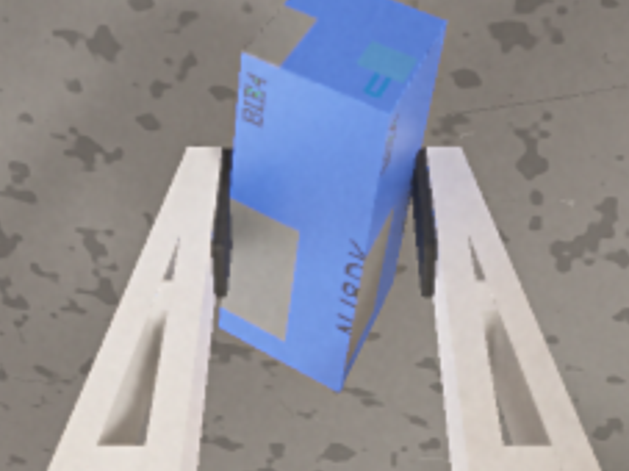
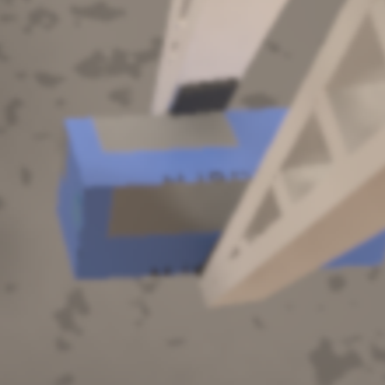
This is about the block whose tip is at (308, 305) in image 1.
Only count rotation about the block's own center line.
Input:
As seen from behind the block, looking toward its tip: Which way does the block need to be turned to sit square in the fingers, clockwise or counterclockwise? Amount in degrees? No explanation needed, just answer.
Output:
26° counterclockwise
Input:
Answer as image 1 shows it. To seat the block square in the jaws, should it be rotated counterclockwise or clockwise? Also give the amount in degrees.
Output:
26° counterclockwise
